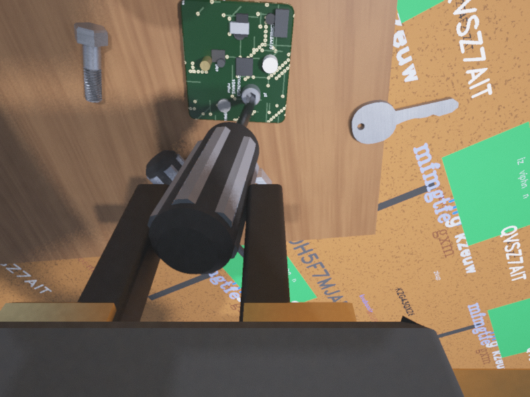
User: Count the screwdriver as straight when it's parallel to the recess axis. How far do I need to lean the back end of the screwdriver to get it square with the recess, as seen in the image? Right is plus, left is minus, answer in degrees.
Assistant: 6°

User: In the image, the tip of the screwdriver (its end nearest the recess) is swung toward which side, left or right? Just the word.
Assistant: right

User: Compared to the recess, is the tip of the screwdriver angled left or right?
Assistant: Right.

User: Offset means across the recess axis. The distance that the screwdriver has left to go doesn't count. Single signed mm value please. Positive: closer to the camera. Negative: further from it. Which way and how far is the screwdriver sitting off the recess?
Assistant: -0.8

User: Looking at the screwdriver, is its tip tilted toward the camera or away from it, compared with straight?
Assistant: away
